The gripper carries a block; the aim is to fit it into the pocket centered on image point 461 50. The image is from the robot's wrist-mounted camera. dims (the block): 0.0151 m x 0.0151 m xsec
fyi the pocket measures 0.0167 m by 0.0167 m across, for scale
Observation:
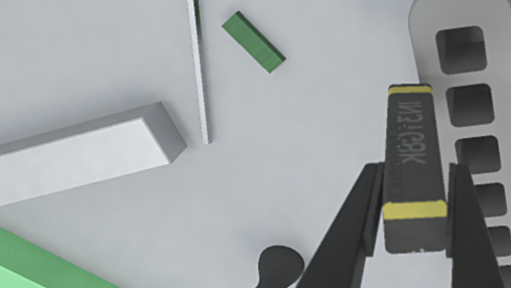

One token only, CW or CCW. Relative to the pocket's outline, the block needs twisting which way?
CCW
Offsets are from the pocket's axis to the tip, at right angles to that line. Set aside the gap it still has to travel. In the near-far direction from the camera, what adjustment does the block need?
Move it nearer the camera.
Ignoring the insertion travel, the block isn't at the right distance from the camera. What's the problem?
It's too far from the camera.
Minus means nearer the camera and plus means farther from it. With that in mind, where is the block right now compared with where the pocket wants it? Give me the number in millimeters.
+20 mm
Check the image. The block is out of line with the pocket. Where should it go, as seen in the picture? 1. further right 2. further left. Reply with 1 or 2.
1
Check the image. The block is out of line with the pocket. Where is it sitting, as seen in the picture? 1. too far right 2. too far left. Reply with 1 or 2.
2
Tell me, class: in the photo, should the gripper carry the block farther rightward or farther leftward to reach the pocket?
It should carry it farther rightward.
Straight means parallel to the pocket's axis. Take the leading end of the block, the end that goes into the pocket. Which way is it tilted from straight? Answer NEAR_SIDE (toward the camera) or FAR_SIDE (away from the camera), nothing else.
FAR_SIDE
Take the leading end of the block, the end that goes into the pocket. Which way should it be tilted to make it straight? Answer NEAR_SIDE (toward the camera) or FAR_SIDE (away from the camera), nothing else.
NEAR_SIDE
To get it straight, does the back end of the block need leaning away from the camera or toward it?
Away from the camera
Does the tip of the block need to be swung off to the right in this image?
Yes.
